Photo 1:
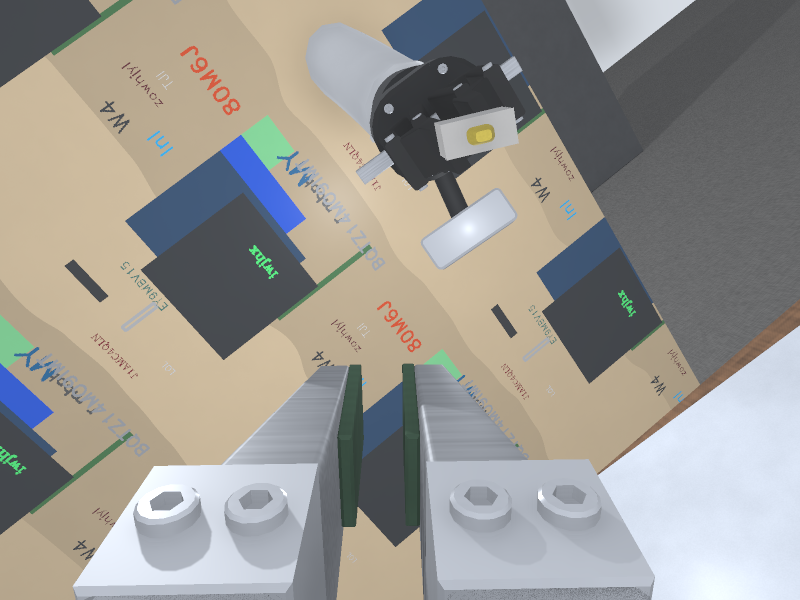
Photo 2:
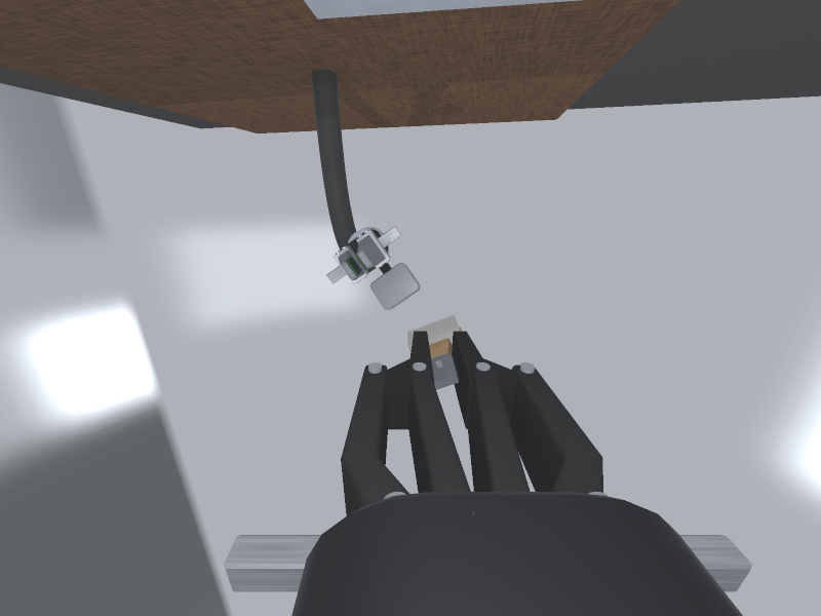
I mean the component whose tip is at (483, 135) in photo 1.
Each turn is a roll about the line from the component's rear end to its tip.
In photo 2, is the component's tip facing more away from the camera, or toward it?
away
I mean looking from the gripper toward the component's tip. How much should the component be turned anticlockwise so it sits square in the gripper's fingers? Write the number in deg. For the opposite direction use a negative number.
-22
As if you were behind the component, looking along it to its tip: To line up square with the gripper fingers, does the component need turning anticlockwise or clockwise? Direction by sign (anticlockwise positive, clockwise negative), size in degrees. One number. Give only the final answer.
-22
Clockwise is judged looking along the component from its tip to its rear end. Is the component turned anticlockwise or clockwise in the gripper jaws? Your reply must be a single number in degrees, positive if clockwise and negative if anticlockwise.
22
